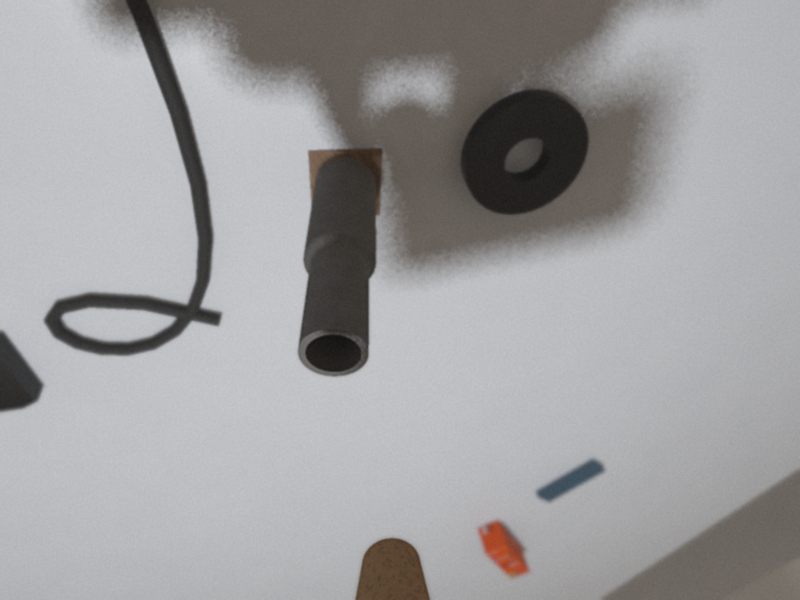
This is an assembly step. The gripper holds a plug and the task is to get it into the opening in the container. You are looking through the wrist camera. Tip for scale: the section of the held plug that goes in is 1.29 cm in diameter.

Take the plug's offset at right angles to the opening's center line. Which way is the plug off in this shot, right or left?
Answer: It's off to the right.
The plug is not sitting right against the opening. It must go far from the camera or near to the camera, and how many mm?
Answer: Near to the camera, by 2.0 mm.
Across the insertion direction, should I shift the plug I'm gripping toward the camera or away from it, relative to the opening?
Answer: I should shift it toward the camera.
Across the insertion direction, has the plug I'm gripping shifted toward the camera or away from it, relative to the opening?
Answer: It has shifted away from the camera.
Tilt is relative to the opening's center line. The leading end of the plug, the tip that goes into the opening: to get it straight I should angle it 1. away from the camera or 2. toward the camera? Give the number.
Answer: 2
